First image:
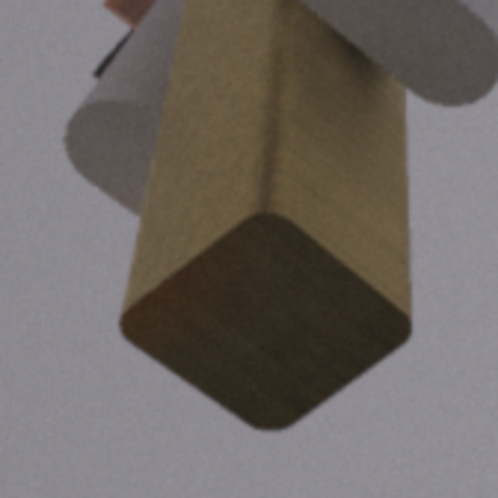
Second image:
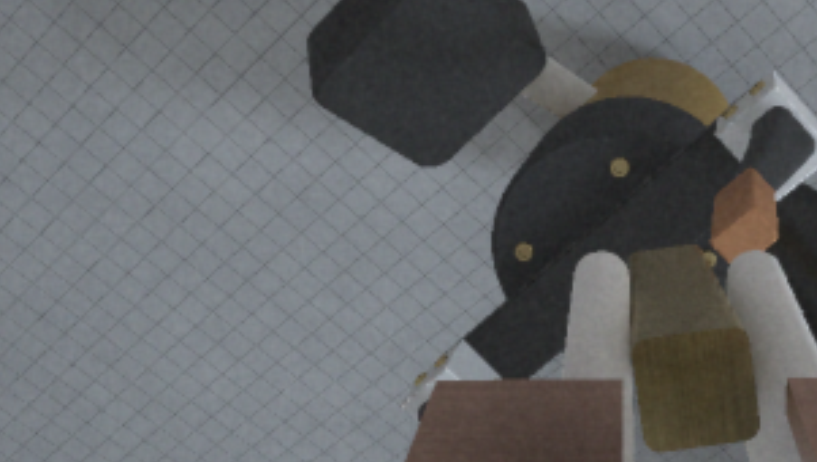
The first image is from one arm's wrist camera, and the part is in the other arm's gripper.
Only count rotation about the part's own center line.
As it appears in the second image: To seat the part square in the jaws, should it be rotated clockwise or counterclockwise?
clockwise

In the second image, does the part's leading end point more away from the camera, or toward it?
away

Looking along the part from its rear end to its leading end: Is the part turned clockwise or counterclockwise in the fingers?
counterclockwise

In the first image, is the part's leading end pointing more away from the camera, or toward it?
toward

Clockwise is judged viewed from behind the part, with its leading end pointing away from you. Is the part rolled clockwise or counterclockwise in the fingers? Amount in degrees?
8 degrees counterclockwise

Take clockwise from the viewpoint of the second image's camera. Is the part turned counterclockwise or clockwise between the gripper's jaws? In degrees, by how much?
8 degrees counterclockwise
